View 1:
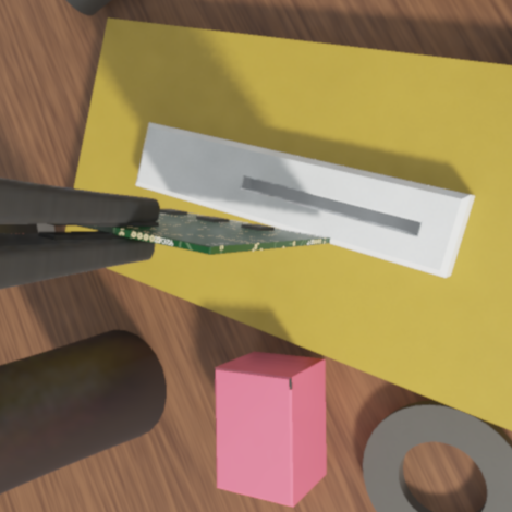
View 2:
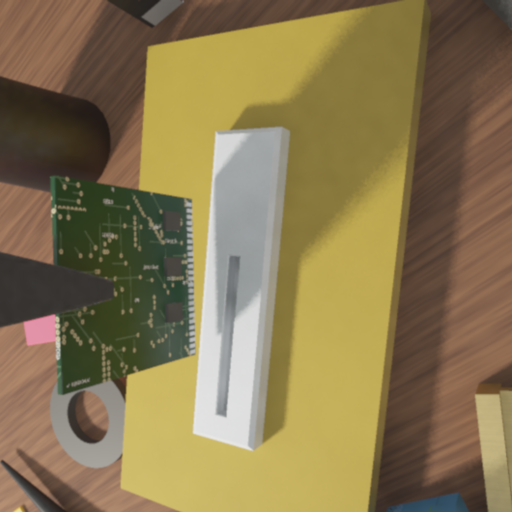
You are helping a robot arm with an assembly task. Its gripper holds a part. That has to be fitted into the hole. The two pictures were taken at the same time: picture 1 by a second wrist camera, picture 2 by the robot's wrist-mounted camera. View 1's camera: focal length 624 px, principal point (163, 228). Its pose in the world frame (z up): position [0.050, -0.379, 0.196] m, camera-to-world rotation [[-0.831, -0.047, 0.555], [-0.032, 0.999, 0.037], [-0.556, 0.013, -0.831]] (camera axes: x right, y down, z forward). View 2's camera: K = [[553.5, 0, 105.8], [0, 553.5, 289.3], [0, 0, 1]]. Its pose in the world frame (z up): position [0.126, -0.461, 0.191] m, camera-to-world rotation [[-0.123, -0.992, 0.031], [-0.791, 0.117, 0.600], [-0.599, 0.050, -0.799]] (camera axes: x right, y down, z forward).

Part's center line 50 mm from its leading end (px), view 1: (150, 227)
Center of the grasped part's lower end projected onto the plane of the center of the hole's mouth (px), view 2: (200, 276)
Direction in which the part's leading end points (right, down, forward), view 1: [0.56, -0.01, 0.83]
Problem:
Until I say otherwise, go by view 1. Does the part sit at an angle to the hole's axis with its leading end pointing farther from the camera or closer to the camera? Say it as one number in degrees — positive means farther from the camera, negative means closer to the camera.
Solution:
0.0
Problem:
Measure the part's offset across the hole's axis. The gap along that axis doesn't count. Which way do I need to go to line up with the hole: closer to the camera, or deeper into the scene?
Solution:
Closer to the camera.
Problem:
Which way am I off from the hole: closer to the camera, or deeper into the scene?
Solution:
Deeper into the scene.
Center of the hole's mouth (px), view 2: (227, 336)
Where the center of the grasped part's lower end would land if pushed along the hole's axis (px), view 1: (255, 225)
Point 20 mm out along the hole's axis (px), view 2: (199, 344)
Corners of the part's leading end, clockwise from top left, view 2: (187, 201), (192, 200), (195, 352), (191, 352)
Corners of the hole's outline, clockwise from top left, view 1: (243, 176), (420, 222), (416, 235), (240, 188)
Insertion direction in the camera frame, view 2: [0.60, -0.05, 0.80]
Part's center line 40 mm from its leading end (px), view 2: (122, 281)
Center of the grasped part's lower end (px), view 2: (191, 277)
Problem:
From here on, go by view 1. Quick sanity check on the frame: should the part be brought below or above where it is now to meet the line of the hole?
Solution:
Above
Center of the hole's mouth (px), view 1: (323, 203)
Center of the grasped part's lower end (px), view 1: (246, 225)
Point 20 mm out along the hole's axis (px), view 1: (296, 202)
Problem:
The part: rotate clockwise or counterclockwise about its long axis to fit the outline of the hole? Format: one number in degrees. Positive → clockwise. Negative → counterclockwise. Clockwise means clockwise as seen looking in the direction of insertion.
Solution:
6.2
